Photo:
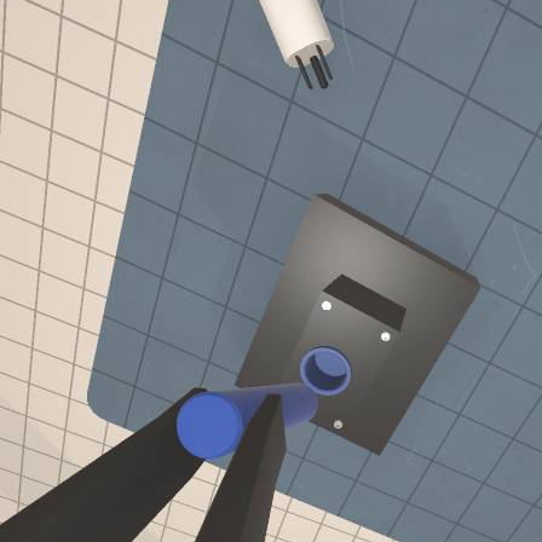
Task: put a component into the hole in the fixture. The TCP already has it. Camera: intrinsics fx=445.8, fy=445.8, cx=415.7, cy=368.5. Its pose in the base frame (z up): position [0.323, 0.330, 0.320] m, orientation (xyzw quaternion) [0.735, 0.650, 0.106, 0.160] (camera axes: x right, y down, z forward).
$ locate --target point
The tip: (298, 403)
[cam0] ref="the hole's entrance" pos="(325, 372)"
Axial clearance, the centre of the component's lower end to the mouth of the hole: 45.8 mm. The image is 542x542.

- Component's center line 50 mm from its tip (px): (253, 414)
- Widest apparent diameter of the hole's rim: 42 px
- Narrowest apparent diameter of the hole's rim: 37 px
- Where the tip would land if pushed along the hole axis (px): (323, 365)
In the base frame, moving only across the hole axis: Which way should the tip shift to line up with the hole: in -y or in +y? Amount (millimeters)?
+y, 0.1 mm
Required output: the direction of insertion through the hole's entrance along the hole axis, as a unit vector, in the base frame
[0.00, 0.00, -1.00]
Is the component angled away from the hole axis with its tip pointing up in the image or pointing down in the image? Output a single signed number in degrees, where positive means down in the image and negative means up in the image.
22
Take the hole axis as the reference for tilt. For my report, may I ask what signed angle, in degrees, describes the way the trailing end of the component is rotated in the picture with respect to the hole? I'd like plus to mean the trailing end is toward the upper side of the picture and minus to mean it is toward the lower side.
+22°
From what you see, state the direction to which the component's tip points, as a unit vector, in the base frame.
[0.37, -0.06, -0.93]
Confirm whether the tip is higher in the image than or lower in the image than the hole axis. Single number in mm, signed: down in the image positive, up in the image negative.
-3.9
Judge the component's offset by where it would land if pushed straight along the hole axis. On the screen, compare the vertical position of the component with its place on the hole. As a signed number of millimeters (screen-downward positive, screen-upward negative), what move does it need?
+3.9 mm
